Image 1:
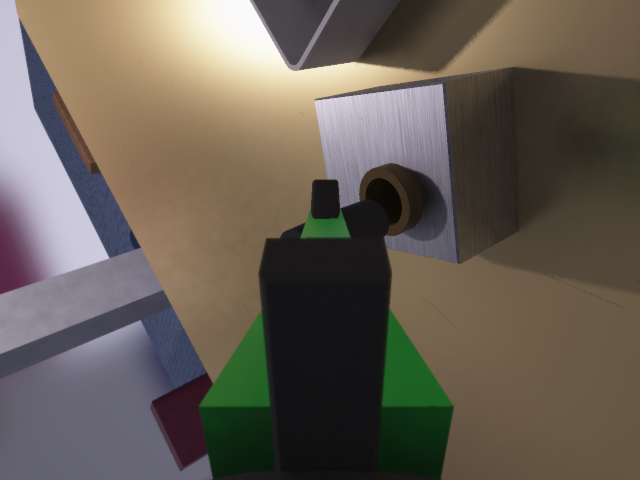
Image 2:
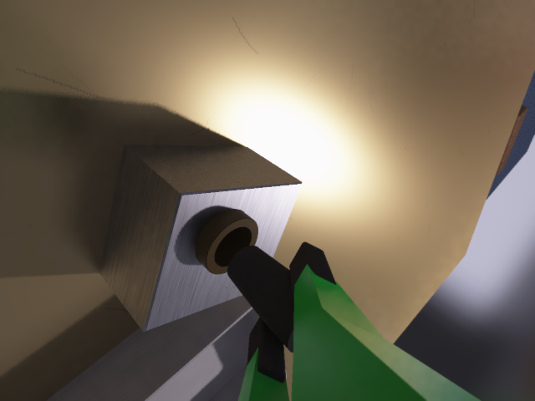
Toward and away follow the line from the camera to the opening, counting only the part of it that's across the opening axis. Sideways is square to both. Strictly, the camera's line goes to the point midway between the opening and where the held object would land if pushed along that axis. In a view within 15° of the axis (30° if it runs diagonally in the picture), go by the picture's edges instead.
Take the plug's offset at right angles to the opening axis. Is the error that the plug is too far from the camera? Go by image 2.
No
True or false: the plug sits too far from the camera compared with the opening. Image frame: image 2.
False
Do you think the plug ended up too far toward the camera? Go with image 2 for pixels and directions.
Yes
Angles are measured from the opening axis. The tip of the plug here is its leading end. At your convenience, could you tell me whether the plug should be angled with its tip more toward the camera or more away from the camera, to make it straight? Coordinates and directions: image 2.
Toward
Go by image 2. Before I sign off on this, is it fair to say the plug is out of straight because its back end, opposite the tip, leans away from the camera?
No
